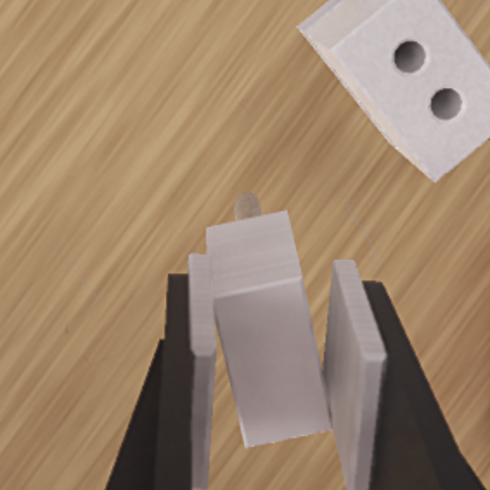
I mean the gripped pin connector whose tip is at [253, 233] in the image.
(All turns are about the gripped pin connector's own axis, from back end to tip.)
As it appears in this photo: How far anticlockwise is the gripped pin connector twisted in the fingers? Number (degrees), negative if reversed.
15
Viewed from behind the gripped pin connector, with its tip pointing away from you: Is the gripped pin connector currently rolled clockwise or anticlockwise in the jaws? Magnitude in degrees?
15 degrees anticlockwise
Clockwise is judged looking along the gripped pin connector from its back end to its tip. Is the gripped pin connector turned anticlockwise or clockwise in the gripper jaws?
Anticlockwise
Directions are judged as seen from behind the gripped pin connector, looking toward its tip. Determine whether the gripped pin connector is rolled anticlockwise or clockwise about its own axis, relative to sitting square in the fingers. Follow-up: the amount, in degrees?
15 degrees anticlockwise
